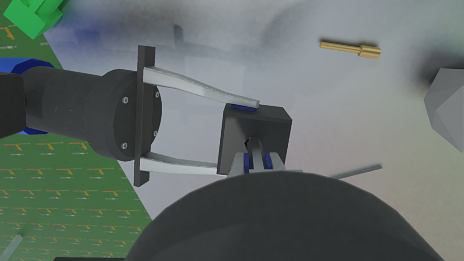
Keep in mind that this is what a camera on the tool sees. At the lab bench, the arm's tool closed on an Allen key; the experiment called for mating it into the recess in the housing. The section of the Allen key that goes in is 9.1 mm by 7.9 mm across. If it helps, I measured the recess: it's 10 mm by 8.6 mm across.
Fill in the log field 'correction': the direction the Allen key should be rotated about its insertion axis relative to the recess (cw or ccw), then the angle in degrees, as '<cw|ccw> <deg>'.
cw 7
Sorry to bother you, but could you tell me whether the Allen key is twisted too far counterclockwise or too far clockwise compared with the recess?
Counterclockwise
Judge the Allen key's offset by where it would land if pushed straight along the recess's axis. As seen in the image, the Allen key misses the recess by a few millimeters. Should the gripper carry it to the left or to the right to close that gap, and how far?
To the left, 1.3 mm
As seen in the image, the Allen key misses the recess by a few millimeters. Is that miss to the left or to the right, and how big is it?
To the right, 1.3 mm
